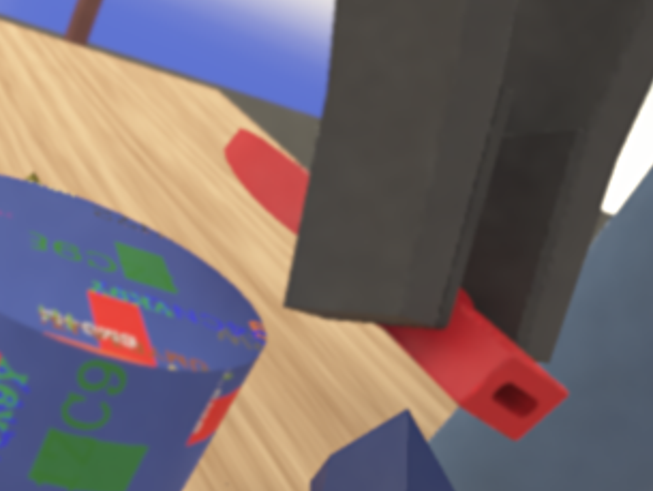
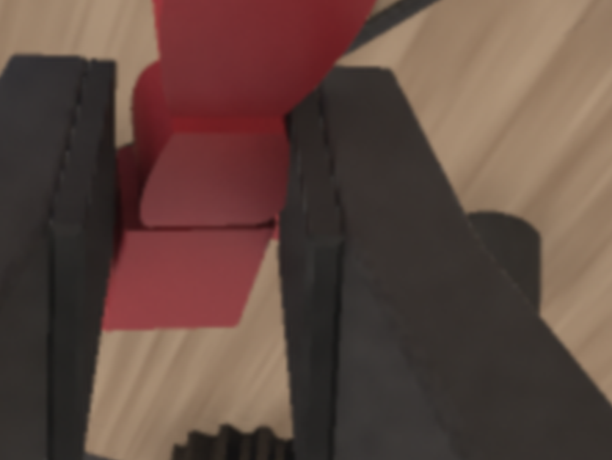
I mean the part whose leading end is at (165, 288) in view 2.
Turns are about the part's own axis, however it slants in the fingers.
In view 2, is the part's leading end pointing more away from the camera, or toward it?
away
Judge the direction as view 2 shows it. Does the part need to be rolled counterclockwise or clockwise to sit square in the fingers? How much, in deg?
clockwise, 9°
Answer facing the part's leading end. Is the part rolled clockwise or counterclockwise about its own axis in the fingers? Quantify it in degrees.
clockwise, 9°
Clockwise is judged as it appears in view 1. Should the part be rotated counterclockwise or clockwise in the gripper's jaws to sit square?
counterclockwise
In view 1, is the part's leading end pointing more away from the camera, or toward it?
toward
